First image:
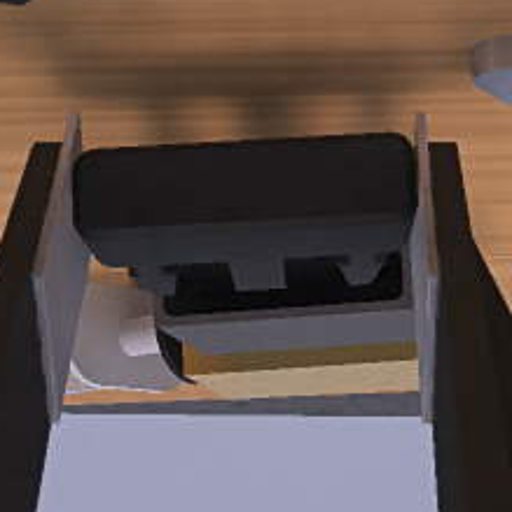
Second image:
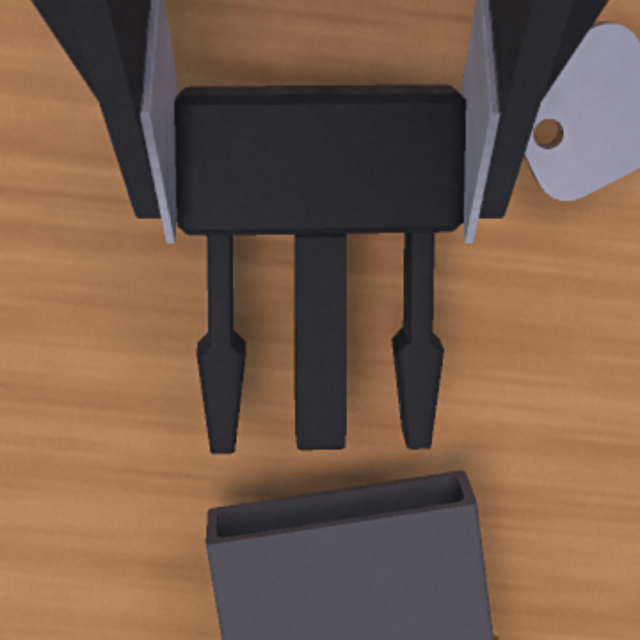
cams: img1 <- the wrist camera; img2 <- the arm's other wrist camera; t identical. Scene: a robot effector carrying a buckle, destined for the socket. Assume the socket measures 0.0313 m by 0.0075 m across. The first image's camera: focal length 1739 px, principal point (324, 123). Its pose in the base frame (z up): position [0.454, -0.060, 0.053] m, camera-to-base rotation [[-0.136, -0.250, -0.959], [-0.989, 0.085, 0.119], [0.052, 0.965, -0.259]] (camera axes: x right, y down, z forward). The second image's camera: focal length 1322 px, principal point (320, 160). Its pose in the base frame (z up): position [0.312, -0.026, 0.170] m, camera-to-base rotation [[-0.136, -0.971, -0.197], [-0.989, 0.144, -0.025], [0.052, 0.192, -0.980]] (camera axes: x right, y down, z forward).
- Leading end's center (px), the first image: (260, 264)
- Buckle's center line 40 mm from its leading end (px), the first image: (246, 193)
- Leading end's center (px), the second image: (320, 440)

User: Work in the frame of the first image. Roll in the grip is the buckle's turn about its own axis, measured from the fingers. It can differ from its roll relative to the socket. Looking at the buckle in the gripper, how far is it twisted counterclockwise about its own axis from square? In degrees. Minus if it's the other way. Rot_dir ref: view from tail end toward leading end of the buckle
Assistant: 3.4

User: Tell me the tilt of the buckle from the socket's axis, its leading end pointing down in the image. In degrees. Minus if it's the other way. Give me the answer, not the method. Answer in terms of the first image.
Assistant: 0.3

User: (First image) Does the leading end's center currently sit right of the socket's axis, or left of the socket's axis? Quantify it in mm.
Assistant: Left, 1 mm

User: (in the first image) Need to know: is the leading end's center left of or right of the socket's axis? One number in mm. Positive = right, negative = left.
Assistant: -1
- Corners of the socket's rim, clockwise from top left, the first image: (161, 260), (400, 242), (404, 299), (163, 317)
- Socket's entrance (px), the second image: (339, 506)
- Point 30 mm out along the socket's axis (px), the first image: (238, 236)
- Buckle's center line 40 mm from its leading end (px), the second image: (320, 126)
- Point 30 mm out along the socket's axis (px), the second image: (306, 280)

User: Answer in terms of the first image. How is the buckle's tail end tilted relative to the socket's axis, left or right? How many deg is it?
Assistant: Right, 7.8 degrees

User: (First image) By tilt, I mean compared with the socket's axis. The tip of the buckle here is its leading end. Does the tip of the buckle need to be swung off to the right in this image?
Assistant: Yes.
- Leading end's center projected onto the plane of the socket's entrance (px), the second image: (329, 505)
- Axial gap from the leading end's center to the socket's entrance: 9 mm

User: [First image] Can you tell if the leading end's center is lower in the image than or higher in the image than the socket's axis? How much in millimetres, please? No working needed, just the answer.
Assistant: Higher, 1 mm
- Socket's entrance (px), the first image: (281, 279)
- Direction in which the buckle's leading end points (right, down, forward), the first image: [0.00, 0.26, 0.97]
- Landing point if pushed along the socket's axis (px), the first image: (272, 275)
